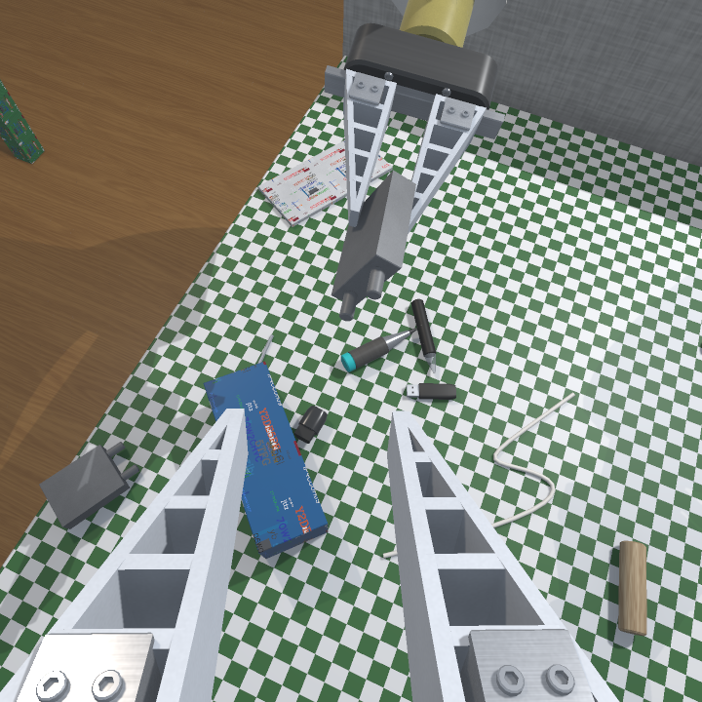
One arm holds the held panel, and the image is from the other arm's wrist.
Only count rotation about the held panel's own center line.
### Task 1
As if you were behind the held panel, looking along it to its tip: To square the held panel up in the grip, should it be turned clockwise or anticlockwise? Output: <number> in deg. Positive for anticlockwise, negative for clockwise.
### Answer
-23
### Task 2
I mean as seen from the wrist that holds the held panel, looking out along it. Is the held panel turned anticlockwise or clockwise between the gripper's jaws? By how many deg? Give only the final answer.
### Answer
anticlockwise, 23°
